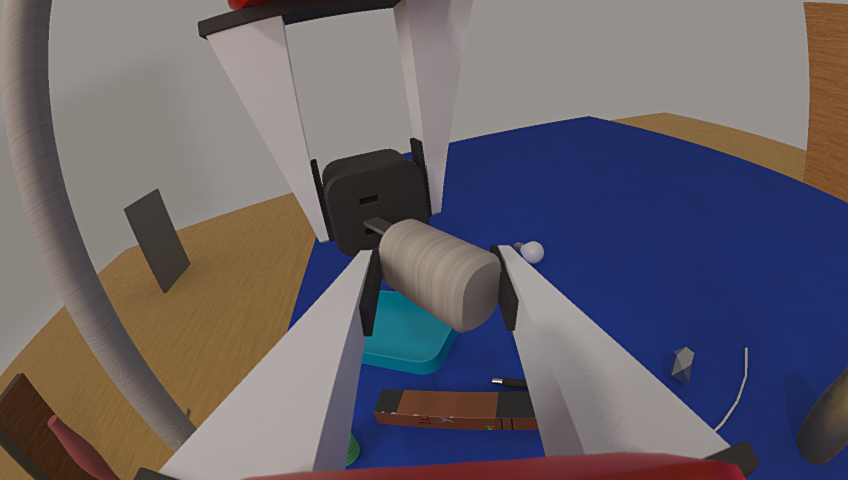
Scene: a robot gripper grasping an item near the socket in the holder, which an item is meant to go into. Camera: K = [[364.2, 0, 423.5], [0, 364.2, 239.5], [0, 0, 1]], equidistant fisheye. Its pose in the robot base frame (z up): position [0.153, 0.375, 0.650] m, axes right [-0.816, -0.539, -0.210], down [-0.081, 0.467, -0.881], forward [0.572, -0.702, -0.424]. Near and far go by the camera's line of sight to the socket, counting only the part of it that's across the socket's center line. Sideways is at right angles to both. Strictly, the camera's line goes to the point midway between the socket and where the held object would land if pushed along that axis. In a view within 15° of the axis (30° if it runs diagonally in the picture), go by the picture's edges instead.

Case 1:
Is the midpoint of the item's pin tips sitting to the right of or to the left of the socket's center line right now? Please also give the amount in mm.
3.7 mm left
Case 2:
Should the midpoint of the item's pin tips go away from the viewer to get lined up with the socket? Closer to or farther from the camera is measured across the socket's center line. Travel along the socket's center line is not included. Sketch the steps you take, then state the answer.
Tip at (371, 235), socket at (372, 215)
Gap along the axis ≈ 1.6 mm
Pushed straight in, it lands at (370, 234)
Its miss has a component of 15.8 px away from the viewer
Scale that way ≈ 2.39 px/mm
Offset = 15.8 / 2.39 = 6.6 mm
So: no
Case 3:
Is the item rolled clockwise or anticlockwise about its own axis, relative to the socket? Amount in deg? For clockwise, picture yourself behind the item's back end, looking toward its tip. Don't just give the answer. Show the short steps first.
Across its tip, its midline runs from (369, 218) to (372, 252)
Matched to the socket, that would run from (368, 219) to (374, 251)
So it's rolled about 6° clockwise
So: 6 degrees clockwise
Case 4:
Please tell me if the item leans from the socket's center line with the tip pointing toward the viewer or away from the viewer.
toward
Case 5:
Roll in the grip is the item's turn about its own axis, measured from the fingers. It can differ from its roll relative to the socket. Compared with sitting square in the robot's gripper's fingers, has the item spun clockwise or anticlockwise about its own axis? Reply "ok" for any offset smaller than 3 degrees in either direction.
ok
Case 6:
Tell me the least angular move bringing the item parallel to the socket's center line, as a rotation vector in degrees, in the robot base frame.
[4, 4, -23]
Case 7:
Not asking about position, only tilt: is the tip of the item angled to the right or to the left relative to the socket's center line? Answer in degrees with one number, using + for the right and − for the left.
-22
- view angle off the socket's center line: 21 degrees
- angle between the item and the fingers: 41 degrees
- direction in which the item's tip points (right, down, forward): [-0.66, -0.32, 0.68]
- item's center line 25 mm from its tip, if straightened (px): (384, 264)
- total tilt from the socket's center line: 24 degrees
